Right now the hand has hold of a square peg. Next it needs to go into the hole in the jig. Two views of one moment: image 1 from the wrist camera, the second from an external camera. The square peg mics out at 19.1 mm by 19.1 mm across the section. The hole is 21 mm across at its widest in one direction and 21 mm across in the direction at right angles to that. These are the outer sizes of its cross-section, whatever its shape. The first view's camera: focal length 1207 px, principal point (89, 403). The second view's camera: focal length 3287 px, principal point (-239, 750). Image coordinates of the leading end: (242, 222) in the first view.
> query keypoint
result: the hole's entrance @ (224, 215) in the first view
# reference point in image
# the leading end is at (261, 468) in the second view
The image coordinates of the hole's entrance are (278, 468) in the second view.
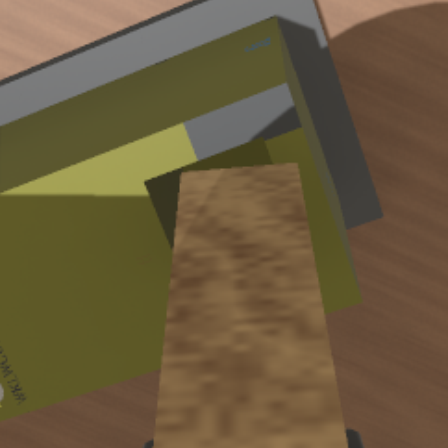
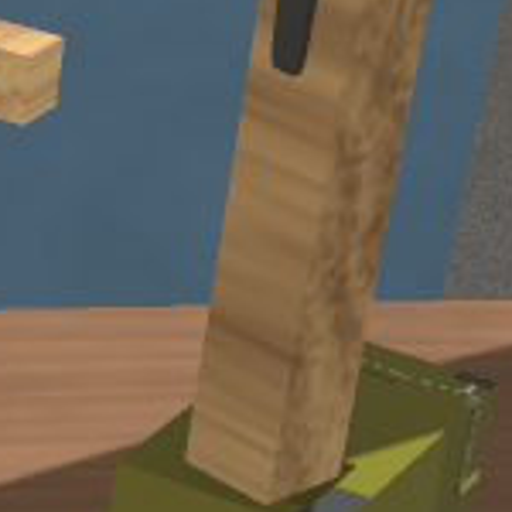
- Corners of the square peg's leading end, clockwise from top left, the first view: (181, 172), (297, 162), (301, 270), (190, 278)
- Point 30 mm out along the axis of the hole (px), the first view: (222, 284)
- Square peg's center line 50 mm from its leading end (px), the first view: (247, 350)
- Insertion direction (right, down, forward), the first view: [0.10, -0.47, 0.87]
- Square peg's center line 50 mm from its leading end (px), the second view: (308, 203)
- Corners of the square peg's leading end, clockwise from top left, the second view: (184, 461), (257, 433), (339, 476), (266, 505)
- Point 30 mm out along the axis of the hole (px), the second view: (306, 312)
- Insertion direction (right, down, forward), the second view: [-0.08, 0.84, 0.54]
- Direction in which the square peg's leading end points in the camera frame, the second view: [-0.07, 0.84, 0.54]
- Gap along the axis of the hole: 0 mm
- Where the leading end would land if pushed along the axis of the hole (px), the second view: (261, 470)
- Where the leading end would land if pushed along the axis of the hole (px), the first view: (242, 221)

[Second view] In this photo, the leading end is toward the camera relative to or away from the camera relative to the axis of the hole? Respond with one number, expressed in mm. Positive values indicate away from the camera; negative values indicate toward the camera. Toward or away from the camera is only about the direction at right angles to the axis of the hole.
-2

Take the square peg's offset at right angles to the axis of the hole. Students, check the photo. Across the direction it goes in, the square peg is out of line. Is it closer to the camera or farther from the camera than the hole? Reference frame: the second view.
Closer

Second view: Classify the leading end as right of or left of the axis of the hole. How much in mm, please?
Left, 3 mm

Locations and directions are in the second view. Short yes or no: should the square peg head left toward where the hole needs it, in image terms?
No

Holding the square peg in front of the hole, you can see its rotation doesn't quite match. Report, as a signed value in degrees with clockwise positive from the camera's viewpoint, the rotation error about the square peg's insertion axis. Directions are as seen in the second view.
+16.3 degrees

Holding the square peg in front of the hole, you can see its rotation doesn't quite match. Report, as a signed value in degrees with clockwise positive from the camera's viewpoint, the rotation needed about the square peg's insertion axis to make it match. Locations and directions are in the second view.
-16.3 degrees

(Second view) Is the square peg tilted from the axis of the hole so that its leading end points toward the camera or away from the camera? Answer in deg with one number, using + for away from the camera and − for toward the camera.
0.4
